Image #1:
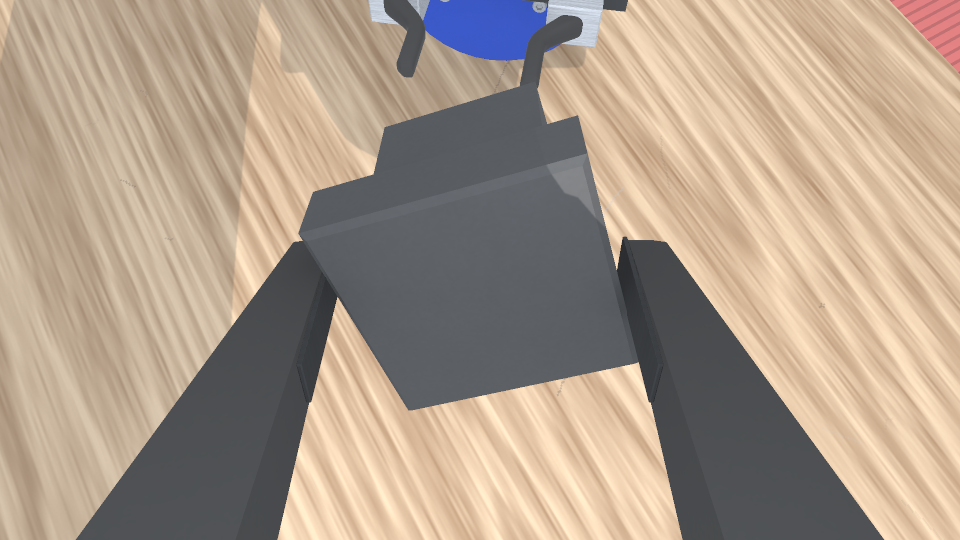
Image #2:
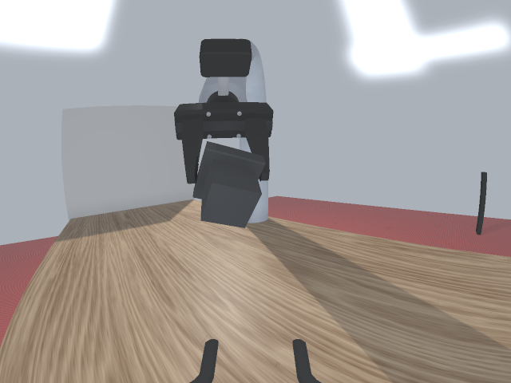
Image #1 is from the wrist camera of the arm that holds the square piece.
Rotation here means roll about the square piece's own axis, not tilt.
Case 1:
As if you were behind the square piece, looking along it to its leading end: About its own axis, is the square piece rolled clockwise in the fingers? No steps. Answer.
no
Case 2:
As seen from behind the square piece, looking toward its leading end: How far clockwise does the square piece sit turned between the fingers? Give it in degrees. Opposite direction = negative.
-18
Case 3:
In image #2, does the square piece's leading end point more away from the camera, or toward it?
toward
